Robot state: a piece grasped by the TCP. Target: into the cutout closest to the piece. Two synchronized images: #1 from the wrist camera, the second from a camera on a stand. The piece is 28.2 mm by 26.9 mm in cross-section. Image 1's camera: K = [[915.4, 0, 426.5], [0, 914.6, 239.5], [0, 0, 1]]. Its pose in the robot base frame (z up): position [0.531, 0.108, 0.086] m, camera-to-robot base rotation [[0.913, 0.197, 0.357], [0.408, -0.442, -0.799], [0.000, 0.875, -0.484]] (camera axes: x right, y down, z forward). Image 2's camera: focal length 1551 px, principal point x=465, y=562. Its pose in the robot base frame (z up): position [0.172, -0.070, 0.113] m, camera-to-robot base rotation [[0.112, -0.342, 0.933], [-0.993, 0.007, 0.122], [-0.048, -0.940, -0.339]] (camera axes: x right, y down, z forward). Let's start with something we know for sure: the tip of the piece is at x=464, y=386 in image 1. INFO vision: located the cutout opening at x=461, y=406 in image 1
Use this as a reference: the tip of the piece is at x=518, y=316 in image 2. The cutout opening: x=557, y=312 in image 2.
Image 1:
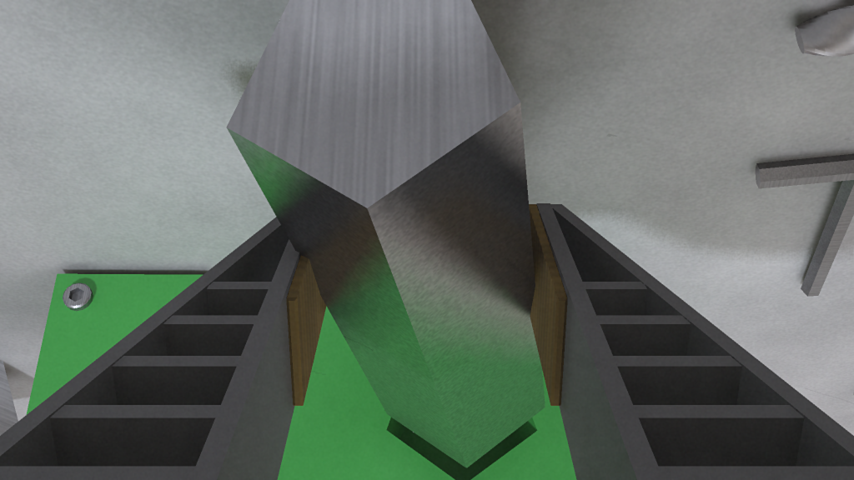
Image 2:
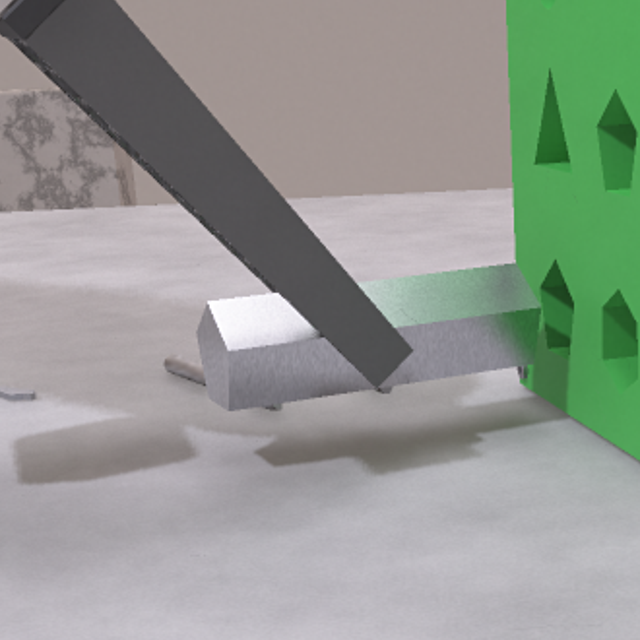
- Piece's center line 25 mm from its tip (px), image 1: x=448, y=331
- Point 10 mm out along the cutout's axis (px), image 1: x=464, y=388
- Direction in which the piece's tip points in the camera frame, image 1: [0.14, 0.48, 0.87]
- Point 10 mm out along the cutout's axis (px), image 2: x=523, y=315
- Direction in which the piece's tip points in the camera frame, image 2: [0.90, -0.19, 0.39]
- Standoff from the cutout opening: 0.0115 m
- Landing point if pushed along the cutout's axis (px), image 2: x=556, y=312
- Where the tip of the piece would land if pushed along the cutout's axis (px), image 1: x=461, y=406

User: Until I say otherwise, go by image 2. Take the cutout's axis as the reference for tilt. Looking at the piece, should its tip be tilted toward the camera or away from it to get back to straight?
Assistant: toward

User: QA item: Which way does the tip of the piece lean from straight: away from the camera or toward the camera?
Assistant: The tip leans 9° away from the camera.

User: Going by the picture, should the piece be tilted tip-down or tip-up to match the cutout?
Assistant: tip-down

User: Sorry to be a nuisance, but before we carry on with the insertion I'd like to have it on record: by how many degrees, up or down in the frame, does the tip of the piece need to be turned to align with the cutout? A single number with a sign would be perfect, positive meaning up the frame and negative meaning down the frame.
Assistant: -2°
